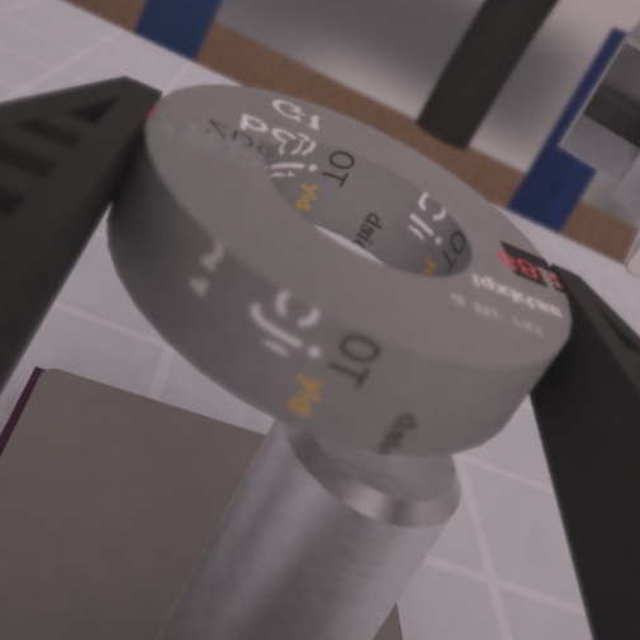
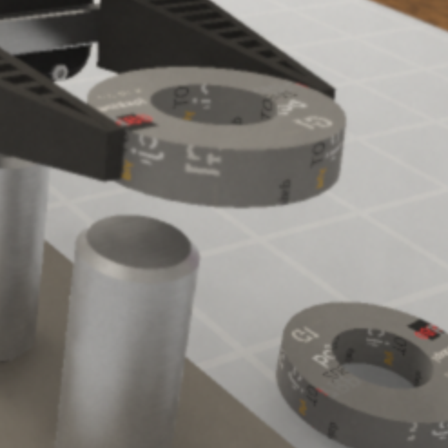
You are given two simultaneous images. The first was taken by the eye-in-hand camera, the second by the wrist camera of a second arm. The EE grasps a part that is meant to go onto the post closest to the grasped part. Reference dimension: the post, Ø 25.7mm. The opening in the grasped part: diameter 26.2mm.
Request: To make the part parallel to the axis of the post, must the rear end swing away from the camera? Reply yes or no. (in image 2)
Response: no
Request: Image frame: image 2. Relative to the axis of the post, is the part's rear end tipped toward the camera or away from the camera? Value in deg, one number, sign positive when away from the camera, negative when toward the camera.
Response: 4
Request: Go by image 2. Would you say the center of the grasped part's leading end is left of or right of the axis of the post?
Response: right
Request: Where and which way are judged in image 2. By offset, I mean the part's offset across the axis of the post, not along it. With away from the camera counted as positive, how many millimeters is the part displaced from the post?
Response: 9.8 mm
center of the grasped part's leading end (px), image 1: (327, 282)
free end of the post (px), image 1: (380, 434)
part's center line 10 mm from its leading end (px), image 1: (365, 215)
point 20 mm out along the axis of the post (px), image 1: (455, 308)
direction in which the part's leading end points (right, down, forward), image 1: [-0.46, 0.82, 0.34]
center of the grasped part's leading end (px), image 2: (209, 157)
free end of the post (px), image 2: (138, 240)
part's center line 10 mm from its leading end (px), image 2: (213, 111)
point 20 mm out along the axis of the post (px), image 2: (149, 153)
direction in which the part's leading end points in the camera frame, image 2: [-0.02, 0.96, 0.29]
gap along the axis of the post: 16.5 mm
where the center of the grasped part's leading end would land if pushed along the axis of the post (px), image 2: (199, 226)
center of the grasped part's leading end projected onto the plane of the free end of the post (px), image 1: (269, 391)
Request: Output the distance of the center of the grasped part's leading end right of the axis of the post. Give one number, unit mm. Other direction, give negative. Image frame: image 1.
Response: -14.9
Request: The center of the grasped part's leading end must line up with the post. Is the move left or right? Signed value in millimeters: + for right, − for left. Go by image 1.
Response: 14.9
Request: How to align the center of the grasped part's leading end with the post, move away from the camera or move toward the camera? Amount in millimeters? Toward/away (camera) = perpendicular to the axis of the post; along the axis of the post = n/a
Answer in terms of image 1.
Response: 4.5 mm away
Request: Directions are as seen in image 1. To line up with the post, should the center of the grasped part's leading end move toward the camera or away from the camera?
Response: away
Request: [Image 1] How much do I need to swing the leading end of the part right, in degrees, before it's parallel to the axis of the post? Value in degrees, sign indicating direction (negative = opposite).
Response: 1
